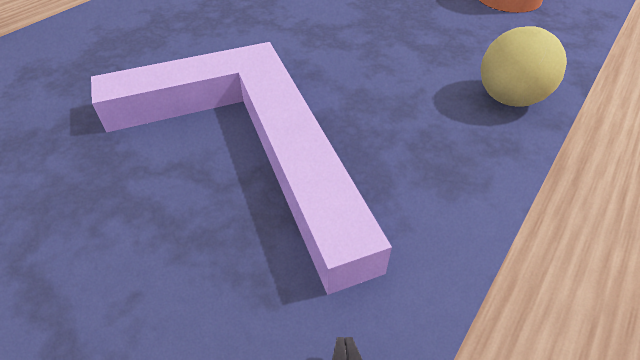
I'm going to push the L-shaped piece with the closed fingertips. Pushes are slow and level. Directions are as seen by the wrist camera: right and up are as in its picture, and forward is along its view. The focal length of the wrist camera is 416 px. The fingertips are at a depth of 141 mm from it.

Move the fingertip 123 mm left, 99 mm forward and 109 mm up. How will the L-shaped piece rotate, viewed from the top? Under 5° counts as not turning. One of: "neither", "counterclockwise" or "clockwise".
clockwise

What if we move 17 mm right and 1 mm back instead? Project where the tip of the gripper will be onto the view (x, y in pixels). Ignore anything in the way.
[394, 350]

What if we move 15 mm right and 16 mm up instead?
[387, 301]

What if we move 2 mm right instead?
[349, 351]
